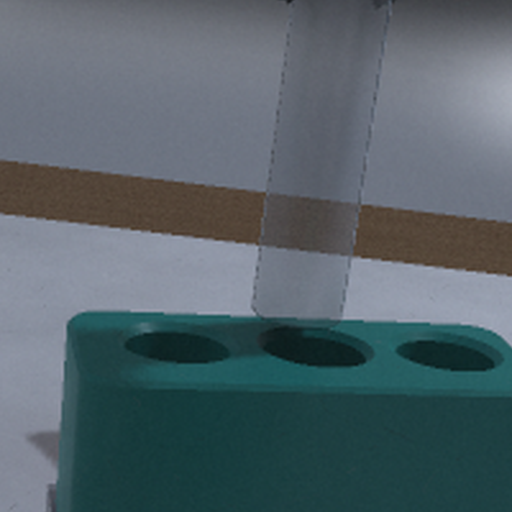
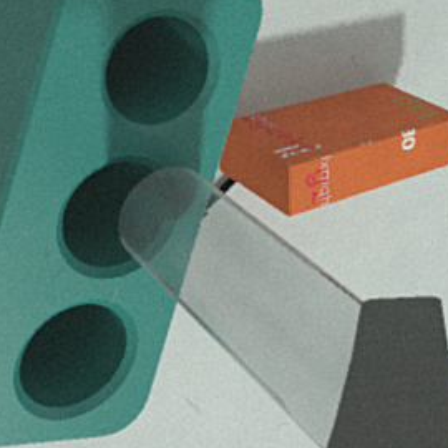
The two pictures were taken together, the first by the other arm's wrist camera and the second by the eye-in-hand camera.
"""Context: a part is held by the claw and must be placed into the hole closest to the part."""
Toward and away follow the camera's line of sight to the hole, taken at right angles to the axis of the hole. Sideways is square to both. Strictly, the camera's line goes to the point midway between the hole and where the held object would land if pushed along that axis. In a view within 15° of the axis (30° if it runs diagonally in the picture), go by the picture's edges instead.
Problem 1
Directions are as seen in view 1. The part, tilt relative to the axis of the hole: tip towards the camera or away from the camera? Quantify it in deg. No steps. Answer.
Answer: Away, 1 degree
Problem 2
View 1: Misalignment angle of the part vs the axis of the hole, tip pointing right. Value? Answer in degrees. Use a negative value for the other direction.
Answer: -1
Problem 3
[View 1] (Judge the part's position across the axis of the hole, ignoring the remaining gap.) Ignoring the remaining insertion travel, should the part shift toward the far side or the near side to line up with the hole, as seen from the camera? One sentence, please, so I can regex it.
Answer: It should shift toward the near side.
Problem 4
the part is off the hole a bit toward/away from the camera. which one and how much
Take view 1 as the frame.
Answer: away, 6 mm
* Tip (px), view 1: (296, 315)
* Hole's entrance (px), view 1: (315, 346)
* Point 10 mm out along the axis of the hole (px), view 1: (321, 302)
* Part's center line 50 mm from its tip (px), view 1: (328, 89)
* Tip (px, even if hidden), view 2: (164, 212)
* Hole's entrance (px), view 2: (120, 217)
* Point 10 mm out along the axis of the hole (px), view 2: (142, 237)
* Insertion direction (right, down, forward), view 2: [-0.61, -0.23, 0.75]
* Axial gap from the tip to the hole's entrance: 5 mm
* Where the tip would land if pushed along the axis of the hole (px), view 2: (154, 204)
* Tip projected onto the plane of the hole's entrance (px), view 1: (294, 335)
